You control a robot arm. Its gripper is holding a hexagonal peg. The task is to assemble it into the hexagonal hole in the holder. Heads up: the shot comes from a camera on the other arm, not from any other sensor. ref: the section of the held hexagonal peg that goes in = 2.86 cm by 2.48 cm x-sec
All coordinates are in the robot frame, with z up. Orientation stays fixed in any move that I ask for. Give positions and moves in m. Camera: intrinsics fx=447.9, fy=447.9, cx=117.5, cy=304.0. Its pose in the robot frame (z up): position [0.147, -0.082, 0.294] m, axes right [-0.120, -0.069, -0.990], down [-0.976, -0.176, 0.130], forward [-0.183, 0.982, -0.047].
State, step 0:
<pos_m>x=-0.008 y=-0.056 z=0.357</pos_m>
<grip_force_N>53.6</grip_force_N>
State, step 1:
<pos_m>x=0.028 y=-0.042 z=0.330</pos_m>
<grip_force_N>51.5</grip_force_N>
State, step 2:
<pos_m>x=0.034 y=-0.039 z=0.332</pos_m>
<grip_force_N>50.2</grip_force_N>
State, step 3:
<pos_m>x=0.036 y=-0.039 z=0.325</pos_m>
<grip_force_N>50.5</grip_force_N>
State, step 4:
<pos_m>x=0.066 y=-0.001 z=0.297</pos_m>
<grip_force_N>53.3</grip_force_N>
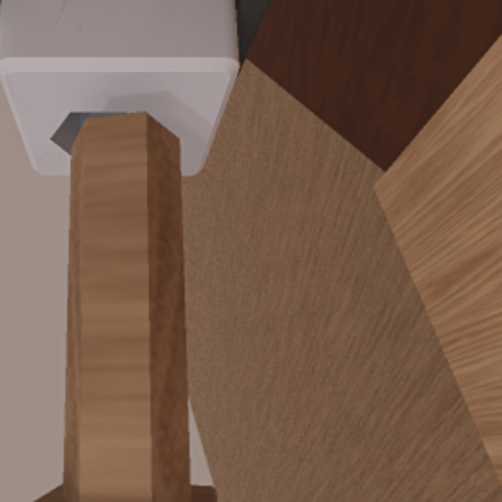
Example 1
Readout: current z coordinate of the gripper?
0.297 m
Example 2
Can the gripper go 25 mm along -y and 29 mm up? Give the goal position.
x=0.066 y=-0.026 z=0.326
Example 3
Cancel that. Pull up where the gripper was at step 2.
x=0.034 y=-0.039 z=0.332
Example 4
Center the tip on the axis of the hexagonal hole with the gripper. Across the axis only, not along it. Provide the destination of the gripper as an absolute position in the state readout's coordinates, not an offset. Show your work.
Now at x=0.066 y=-0.001 z=0.297
Move by x=-0.004 y=0.013 z=0.007
x: 0.066 - 0.004 = 0.062
y: -0.001 + 0.013 = 0.012
z: 0.297 + 0.007 = 0.304
Answer: x=0.062 y=0.012 z=0.304
